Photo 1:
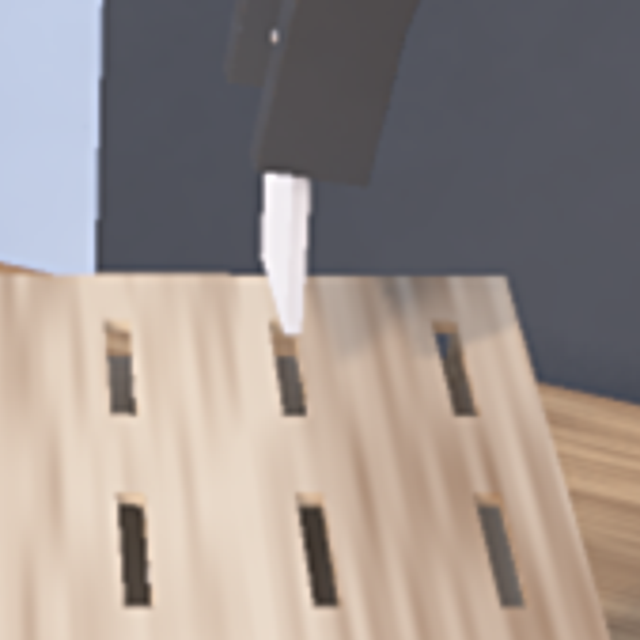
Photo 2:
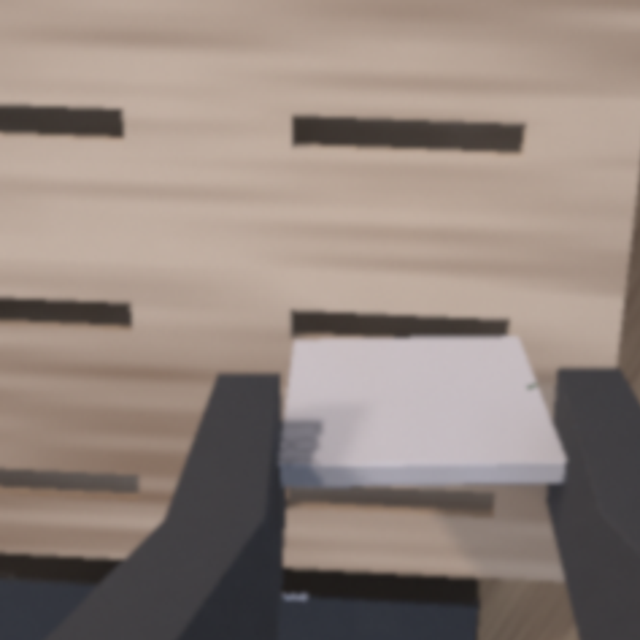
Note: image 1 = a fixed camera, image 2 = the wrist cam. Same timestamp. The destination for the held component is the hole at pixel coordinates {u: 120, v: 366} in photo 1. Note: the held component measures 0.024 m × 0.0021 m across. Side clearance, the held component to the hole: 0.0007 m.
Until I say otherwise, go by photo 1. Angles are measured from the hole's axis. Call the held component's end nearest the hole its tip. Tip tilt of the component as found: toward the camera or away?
As found, the tip is tilted 3° toward the camera.
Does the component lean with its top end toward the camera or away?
away
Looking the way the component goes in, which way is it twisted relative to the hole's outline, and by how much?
Counterclockwise, 2°
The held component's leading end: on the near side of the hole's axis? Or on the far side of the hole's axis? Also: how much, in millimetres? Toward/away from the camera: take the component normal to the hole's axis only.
Far side, 3 mm
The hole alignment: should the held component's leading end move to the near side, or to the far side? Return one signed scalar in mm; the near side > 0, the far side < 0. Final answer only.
3
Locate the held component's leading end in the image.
[281, 294]
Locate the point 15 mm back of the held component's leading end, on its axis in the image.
[286, 188]
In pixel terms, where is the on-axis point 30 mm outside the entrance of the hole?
[127, 160]
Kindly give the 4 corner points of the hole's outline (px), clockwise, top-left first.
[104, 319], [130, 319], [138, 415], [110, 415]
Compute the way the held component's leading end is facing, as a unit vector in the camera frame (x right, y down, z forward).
[-0.03, 0.92, 0.39]
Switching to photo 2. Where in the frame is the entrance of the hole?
[407, 135]
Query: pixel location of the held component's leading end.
[406, 347]
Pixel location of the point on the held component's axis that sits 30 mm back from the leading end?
[421, 464]
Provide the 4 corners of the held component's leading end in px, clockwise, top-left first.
[294, 339], [518, 336], [517, 354], [295, 357]
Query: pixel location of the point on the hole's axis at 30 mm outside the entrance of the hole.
[403, 194]
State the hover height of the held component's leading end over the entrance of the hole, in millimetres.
10 mm
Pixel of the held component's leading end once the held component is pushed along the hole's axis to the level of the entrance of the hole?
[407, 317]
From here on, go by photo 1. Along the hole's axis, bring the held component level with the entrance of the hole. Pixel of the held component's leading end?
[277, 363]
